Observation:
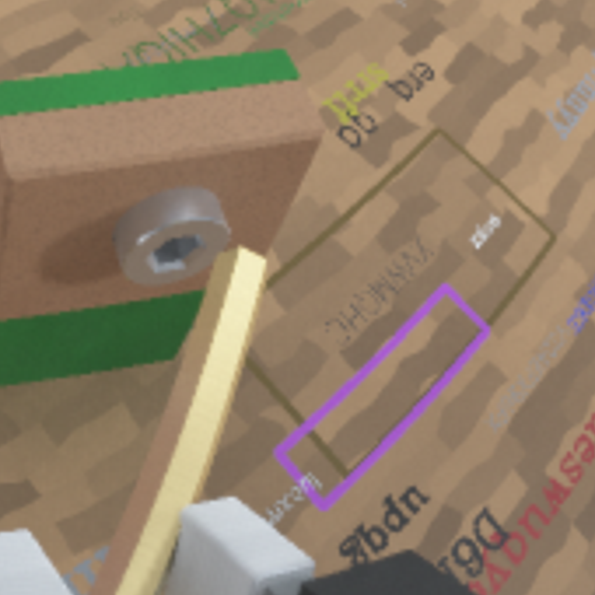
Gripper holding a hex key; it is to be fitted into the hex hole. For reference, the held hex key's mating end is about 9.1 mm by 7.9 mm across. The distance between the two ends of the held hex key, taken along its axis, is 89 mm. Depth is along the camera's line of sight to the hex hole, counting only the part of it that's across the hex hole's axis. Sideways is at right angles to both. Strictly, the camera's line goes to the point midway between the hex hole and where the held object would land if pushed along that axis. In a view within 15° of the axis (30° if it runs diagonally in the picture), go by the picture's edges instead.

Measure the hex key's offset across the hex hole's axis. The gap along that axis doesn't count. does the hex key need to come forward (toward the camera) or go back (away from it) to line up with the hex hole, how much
back, 17.4 mm
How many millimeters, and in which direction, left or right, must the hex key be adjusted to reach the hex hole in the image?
9.9 mm, left
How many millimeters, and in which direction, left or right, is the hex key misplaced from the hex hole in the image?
9.9 mm, right
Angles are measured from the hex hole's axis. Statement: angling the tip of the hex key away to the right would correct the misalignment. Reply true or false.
false
